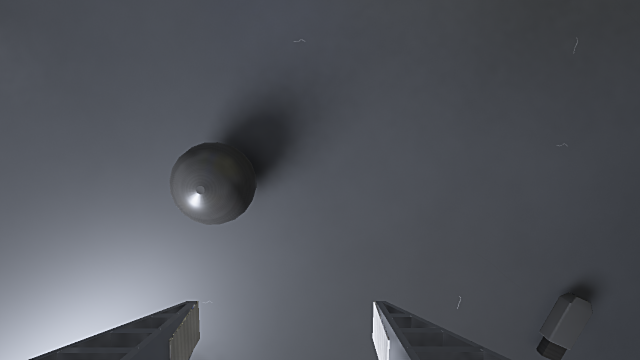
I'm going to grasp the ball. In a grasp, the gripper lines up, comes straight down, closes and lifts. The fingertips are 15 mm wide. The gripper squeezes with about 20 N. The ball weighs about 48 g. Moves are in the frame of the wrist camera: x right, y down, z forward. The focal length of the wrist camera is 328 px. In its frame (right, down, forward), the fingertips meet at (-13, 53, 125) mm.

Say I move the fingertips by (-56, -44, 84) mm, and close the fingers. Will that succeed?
Yes
